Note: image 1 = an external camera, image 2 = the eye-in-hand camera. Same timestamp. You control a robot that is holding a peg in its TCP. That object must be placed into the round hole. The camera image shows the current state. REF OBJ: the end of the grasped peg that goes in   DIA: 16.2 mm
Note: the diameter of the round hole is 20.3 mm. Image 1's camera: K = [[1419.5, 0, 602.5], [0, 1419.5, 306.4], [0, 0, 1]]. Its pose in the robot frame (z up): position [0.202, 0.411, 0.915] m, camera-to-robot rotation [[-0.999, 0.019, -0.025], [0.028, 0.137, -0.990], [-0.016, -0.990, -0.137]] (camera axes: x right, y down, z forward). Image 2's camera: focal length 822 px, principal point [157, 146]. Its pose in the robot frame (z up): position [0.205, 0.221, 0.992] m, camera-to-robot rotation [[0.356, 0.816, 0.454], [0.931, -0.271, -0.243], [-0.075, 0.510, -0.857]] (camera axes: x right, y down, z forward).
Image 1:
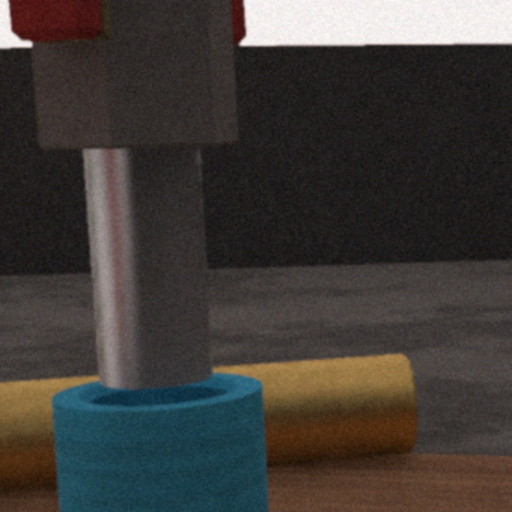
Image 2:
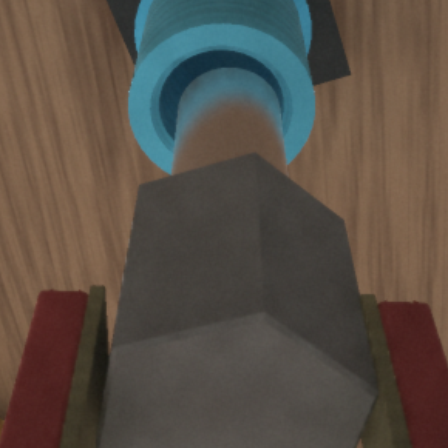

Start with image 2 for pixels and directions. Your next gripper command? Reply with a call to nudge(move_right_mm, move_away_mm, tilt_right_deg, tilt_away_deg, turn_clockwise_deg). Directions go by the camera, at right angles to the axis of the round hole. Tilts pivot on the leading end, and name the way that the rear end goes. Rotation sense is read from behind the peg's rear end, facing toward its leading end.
nudge(-1.3, 0.6, 0, 0, 0)
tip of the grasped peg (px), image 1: [157, 378]
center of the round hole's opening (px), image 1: [159, 390]
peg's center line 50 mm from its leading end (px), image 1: [135, 37]
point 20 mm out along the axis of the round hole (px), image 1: [151, 258]
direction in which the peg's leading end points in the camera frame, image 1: [0.02, 0.99, 0.14]
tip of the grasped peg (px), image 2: [228, 113]
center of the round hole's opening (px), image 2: [220, 110]
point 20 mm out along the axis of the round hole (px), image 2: [219, 177]
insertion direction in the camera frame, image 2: [0.08, -0.51, 0.86]
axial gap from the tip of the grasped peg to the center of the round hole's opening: 2.1 mm
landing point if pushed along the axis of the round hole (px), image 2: [228, 107]
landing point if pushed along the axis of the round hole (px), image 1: [157, 392]
